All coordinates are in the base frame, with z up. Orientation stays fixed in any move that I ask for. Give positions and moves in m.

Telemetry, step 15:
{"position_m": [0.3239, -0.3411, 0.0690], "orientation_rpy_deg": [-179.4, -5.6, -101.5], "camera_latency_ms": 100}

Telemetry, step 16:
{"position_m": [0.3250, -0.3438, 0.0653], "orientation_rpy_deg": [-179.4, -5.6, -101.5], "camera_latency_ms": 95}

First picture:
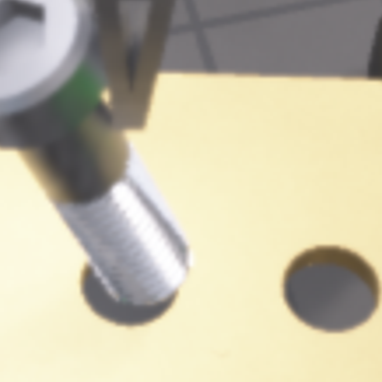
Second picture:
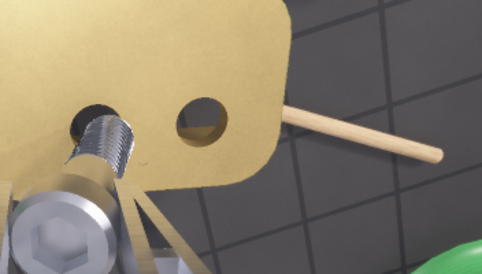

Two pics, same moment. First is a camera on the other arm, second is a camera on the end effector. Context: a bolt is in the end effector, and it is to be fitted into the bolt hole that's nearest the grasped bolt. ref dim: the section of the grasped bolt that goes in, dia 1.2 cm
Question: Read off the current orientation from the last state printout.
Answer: [-179.4, -5.6, -101.5]
